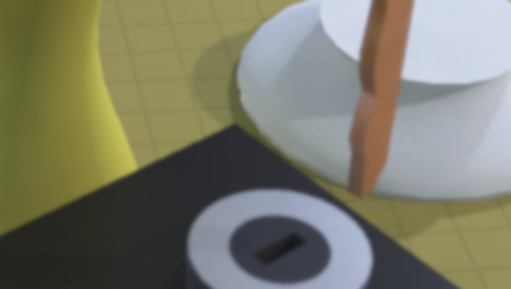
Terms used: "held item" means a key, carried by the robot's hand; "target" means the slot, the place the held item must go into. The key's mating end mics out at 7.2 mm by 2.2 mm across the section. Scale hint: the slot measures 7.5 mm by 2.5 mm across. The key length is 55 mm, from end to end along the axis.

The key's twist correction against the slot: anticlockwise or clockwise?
The twist correction is clockwise.
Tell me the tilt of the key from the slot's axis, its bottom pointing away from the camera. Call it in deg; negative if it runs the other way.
-2.0
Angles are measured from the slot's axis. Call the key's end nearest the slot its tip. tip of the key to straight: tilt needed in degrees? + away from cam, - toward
+2.0°
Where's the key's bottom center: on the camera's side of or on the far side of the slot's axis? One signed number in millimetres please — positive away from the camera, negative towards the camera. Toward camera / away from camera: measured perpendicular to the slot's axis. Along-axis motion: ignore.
3
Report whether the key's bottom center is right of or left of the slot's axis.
right
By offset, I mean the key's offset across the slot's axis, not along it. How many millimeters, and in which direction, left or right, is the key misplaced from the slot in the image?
8 mm, right
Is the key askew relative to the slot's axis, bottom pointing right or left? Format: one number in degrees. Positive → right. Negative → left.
2.4
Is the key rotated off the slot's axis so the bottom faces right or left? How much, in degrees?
2.4° right
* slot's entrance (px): (280, 248)
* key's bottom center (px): (359, 191)
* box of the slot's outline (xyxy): [251, 232, 307, 266]
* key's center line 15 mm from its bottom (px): (376, 85)
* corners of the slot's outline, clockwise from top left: (251, 255), (294, 232), (307, 242), (265, 266)
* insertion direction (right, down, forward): [-0.06, 0.66, 0.75]
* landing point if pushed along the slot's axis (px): (348, 244)
